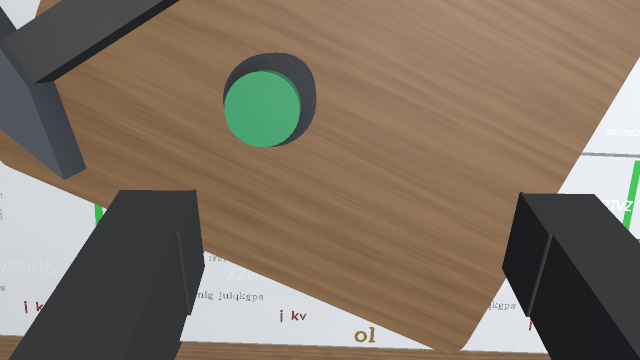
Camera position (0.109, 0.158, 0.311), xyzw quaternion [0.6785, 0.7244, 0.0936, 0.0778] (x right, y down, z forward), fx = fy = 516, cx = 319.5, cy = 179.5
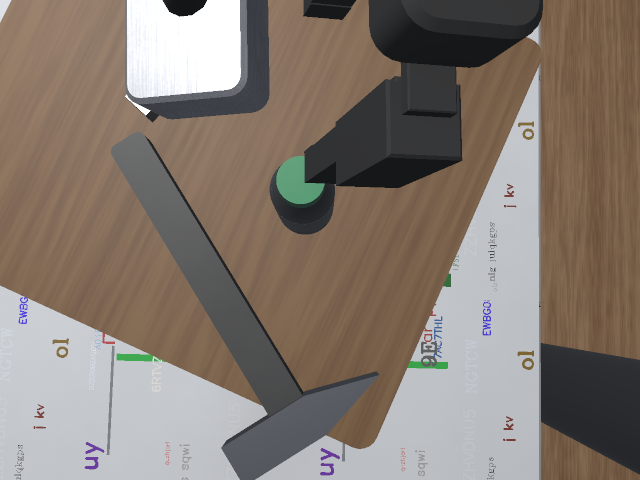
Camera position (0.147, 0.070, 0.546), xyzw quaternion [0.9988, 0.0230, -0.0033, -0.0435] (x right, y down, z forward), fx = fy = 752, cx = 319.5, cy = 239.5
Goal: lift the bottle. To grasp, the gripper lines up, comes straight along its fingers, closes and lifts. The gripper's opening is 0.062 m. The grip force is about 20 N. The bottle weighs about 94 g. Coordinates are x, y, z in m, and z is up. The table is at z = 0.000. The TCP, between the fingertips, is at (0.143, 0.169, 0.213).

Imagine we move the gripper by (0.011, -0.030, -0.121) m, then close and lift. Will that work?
No

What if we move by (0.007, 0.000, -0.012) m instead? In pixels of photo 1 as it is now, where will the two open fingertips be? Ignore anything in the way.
(211, 241) and (485, 243)

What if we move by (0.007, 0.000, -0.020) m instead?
(217, 231) and (475, 233)

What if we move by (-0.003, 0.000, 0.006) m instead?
(194, 227) and (524, 229)
